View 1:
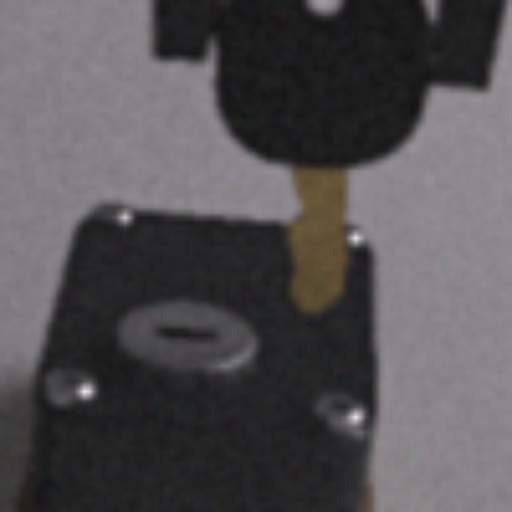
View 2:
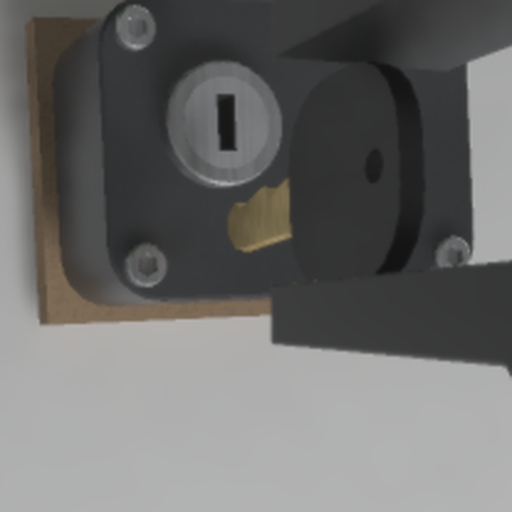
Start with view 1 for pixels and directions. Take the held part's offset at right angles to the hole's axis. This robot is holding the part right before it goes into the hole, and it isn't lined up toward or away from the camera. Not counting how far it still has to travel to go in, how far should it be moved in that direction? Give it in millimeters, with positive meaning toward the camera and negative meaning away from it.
-2.5 mm

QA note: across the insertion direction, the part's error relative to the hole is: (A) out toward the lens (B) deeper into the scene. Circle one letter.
A

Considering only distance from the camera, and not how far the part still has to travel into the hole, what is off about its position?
It is too close to the camera

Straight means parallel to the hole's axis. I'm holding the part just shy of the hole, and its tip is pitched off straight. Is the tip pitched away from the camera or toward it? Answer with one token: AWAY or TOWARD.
TOWARD

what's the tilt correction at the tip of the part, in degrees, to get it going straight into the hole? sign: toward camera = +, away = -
-2°

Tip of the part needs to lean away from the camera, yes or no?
Yes

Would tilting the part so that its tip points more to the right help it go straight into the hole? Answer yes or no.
no

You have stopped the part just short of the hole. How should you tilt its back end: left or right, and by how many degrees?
Right, 4°

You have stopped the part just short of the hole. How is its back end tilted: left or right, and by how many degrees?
Left, 4°

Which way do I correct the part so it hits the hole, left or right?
left

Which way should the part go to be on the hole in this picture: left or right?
left
